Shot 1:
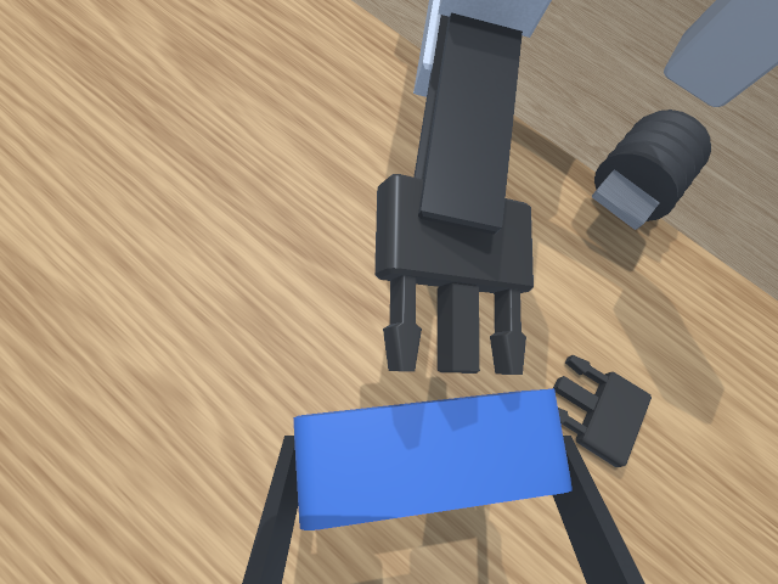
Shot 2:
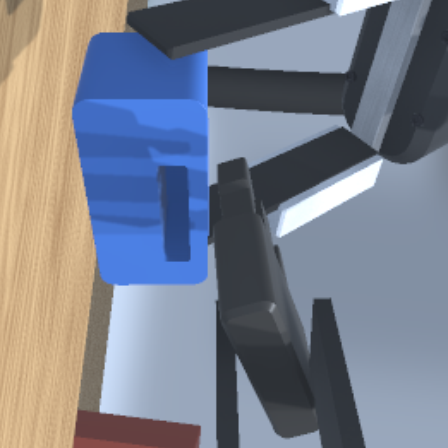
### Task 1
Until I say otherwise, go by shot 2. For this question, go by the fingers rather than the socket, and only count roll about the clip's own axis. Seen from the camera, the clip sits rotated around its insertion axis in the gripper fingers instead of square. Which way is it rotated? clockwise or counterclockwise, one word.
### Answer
counterclockwise
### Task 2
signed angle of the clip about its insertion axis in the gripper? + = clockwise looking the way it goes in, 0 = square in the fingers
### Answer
-17°
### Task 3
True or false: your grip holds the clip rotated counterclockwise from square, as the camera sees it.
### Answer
True
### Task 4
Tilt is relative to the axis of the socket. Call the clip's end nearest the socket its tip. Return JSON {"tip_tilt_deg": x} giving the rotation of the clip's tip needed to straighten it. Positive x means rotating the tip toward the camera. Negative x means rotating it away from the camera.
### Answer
{"tip_tilt_deg": 7}
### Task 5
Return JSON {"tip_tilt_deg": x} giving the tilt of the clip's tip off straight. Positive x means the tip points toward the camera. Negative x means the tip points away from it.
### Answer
{"tip_tilt_deg": -7}
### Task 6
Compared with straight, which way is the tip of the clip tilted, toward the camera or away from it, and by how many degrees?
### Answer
Away from the camera, 7°
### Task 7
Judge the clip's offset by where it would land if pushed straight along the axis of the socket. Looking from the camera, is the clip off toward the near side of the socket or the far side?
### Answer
Near side
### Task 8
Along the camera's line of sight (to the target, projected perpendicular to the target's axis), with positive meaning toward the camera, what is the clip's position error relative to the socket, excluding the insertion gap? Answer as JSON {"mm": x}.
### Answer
{"mm": 9}
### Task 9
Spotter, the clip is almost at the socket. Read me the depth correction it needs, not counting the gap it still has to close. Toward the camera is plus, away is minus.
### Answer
-9 mm
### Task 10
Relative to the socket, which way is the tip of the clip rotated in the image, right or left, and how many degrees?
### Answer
Left, 3 degrees
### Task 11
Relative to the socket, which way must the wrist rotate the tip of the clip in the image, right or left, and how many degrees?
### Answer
Right, 3 degrees
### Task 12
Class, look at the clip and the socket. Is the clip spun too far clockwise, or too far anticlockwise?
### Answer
anticlockwise
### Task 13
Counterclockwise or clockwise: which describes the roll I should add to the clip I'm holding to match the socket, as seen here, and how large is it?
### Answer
Clockwise, 18°.
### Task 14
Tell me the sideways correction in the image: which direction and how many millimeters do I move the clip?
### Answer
Left, 18 mm
